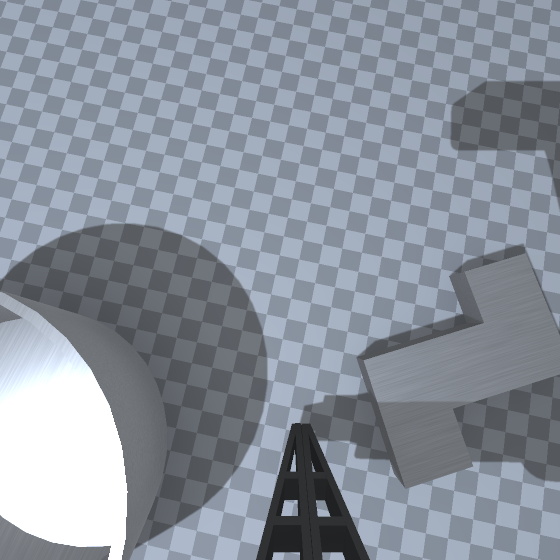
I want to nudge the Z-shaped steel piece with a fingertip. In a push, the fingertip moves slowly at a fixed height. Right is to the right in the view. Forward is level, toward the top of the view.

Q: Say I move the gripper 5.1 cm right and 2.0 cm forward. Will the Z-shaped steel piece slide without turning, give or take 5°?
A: Yes.
